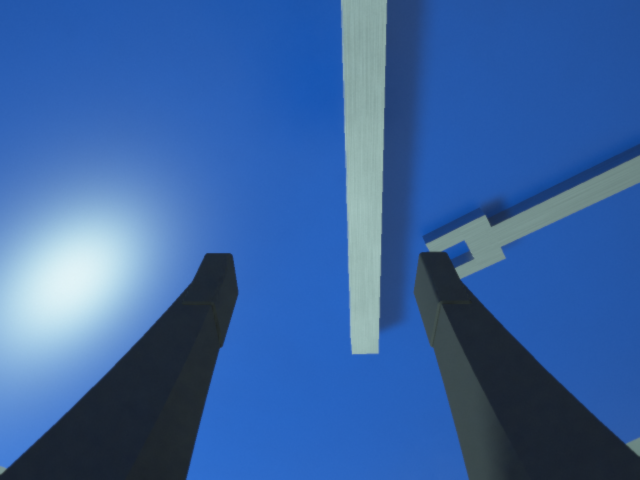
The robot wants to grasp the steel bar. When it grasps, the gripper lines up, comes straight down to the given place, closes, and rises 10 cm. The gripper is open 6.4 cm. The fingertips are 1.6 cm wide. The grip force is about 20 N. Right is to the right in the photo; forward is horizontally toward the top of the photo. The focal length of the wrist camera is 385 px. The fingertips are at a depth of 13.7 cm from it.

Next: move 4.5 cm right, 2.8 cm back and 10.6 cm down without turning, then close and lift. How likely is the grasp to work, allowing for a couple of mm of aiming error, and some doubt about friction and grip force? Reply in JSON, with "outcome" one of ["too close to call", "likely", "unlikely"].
{"outcome": "too close to call"}
